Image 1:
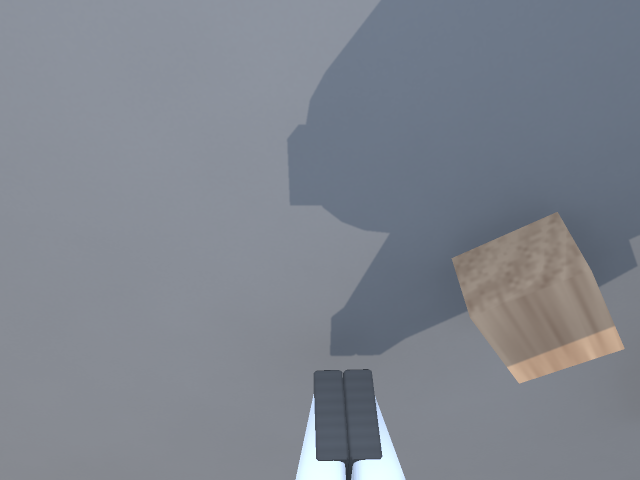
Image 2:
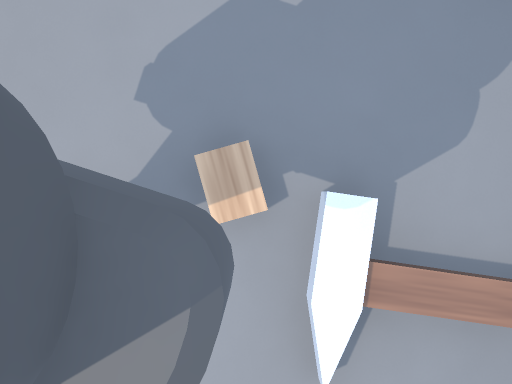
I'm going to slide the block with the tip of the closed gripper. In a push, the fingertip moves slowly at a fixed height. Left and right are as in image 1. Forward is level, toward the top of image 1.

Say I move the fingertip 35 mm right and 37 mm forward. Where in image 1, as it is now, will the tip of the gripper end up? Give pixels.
(521, 285)

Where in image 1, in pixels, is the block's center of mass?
(537, 303)

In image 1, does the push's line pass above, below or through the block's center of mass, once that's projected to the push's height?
Above it

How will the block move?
It slides, and turns clockwise by about 45° (seen from above).

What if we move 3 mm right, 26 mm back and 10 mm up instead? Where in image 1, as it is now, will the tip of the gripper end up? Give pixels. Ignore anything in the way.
(352, 472)
